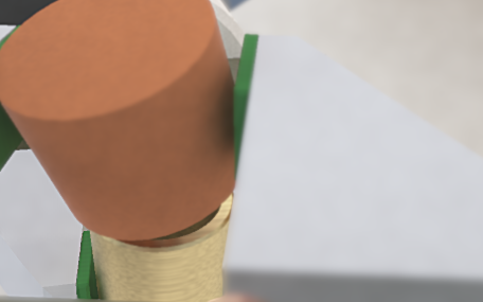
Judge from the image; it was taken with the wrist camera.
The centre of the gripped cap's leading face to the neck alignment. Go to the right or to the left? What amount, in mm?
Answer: 0.4 mm right

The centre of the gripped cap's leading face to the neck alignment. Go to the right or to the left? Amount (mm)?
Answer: 0.4 mm right

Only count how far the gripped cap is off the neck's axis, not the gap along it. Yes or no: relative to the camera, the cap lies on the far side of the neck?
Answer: No

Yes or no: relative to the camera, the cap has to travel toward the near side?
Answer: No

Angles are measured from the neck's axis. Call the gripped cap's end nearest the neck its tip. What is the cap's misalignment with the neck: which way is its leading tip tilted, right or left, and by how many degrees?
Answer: Right, 14.6 degrees

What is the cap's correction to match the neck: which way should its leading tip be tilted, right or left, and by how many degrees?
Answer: Left, 14.6 degrees

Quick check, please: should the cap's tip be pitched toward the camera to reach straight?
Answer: Yes

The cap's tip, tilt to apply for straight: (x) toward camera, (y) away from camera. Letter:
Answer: x

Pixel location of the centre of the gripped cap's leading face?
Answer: (158, 161)

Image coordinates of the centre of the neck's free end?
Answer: (162, 198)

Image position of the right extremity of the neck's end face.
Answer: (231, 193)

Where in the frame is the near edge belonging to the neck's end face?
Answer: (165, 247)

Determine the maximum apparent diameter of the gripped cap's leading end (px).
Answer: 193

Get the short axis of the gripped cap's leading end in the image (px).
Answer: 132

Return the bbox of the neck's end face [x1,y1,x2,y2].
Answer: [90, 157, 232, 247]

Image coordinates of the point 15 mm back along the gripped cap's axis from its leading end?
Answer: (122, 80)

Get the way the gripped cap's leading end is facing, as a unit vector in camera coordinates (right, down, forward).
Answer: [0.16, 0.72, 0.68]

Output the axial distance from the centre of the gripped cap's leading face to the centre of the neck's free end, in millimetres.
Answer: 8.6

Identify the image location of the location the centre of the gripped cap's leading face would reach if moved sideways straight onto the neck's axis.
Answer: (160, 150)

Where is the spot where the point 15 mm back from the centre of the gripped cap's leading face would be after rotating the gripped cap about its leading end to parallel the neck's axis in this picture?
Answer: (153, 64)

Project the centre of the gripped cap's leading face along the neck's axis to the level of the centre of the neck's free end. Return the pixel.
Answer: (160, 209)
